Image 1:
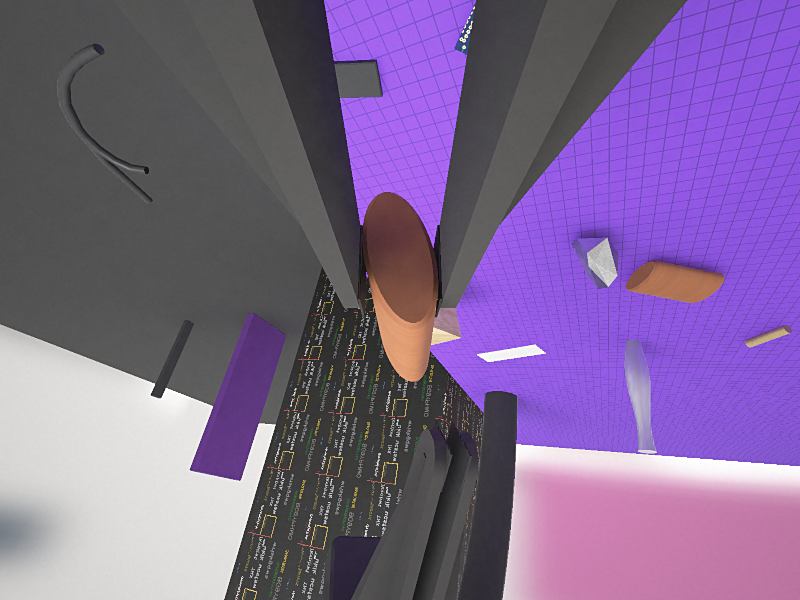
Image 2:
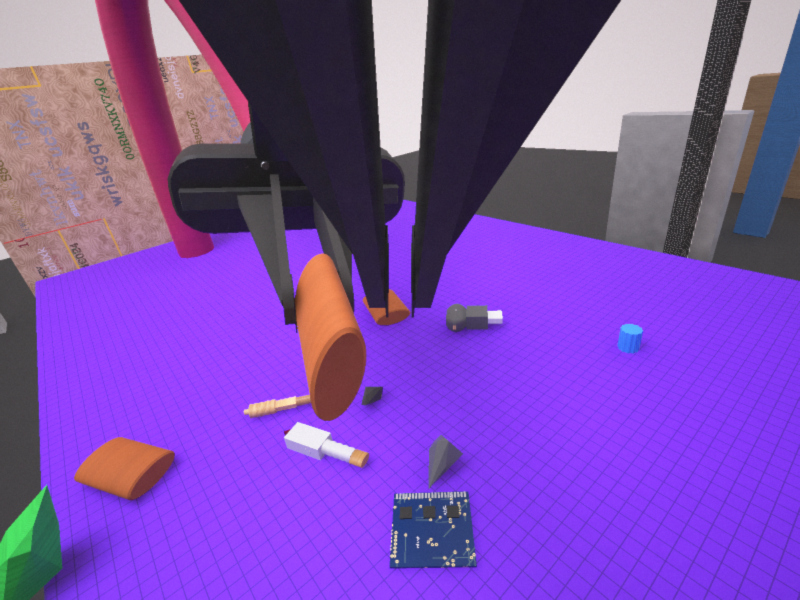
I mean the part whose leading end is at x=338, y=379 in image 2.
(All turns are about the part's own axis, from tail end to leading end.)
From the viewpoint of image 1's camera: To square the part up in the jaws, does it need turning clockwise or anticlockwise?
clockwise
